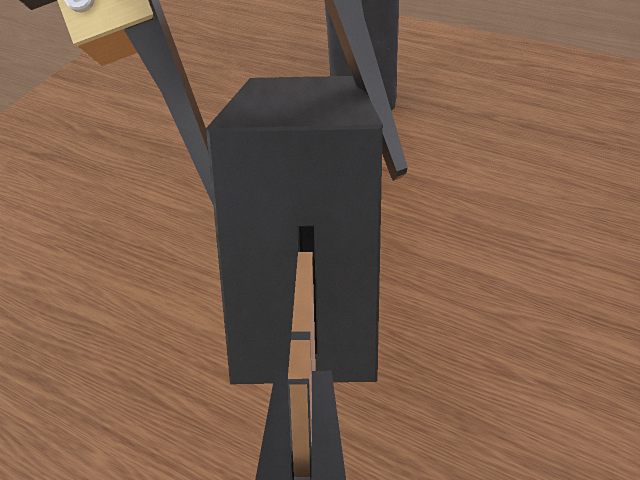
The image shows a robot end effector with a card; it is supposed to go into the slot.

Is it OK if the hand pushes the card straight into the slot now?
Yes. It's lined up and straight, so push it straight in.
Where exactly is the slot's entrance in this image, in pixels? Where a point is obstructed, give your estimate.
[308, 294]
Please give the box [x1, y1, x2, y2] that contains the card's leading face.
[298, 251, 316, 387]
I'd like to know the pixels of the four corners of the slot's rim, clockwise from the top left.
[299, 227], [313, 227], [317, 354], [303, 355]
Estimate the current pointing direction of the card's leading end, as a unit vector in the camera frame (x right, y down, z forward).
[0.00, -0.38, 0.93]
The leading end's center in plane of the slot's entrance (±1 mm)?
No
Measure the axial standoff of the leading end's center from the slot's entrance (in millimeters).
9.5 mm
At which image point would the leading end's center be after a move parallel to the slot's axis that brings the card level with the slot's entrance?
[308, 294]
